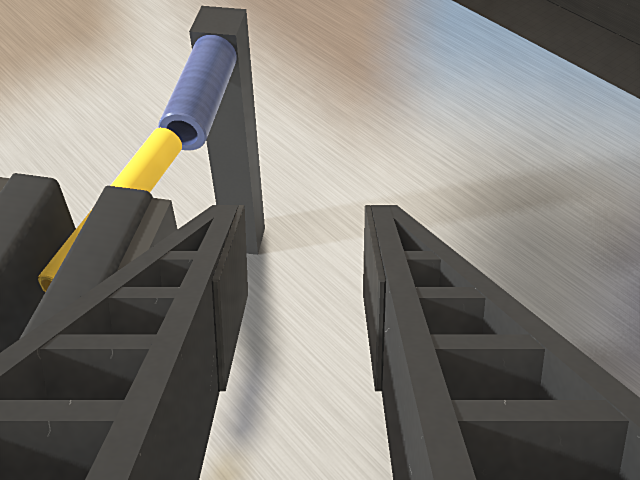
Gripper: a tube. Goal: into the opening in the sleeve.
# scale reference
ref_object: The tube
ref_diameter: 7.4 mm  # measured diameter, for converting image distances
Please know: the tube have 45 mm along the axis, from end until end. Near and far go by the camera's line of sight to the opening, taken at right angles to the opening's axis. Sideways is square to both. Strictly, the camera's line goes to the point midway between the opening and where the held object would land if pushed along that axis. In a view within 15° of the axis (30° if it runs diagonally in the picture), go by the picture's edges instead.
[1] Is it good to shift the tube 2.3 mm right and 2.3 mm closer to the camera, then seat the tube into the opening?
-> No. That move goes the wrong way. Swing the tube's back end 11° right and 6° closer to the camera, pivoting on its tip. Move the tube 2.3 mm right and 2.3 mm farther from the camera. Then slide it straight in.
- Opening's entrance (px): [182, 132]
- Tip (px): [167, 140]
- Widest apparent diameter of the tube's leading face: 33 px
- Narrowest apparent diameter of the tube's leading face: 20 px
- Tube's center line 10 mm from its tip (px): [145, 169]
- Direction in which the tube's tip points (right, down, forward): [0.34, -0.71, 0.62]
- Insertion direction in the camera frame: [0.14, -0.74, 0.65]
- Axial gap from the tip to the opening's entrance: 6.7 mm
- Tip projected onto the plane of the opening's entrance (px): [175, 122]
